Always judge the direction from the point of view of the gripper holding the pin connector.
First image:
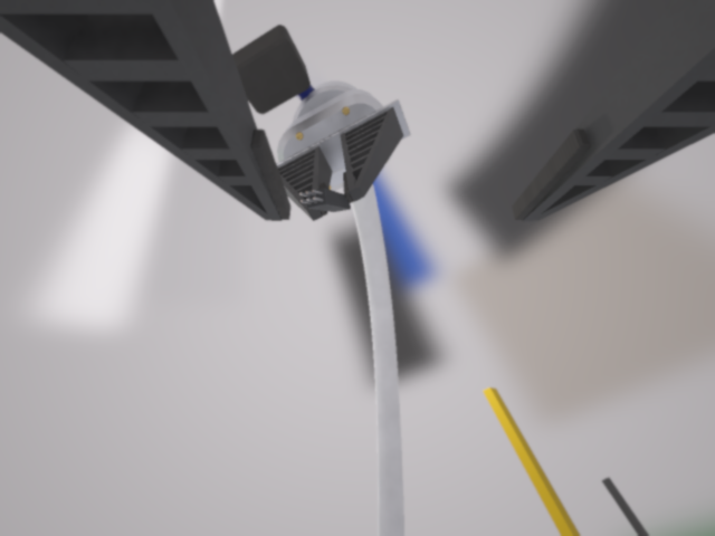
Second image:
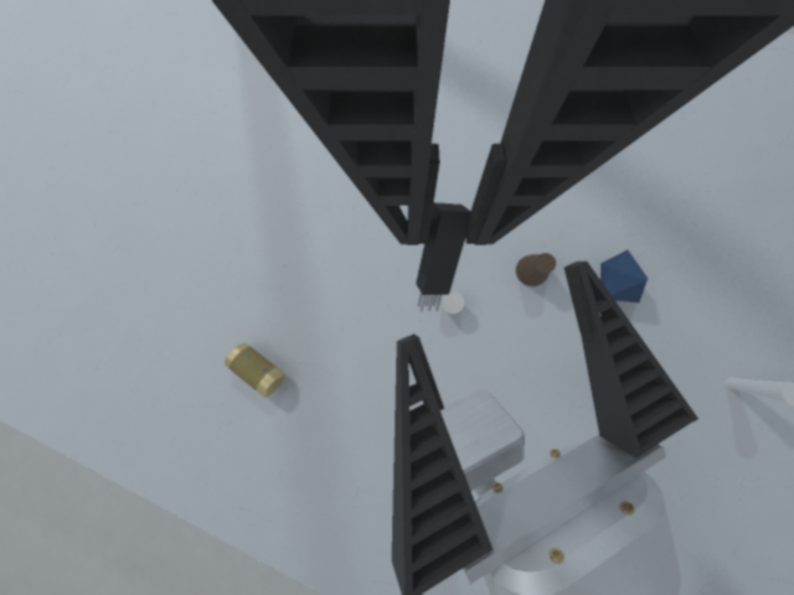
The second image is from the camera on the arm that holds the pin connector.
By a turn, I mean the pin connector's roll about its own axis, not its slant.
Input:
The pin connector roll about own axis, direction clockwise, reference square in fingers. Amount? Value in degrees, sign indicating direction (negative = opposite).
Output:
-16
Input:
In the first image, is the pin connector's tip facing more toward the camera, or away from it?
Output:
toward
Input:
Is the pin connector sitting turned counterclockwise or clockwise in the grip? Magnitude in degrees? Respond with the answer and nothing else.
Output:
counterclockwise, 16°
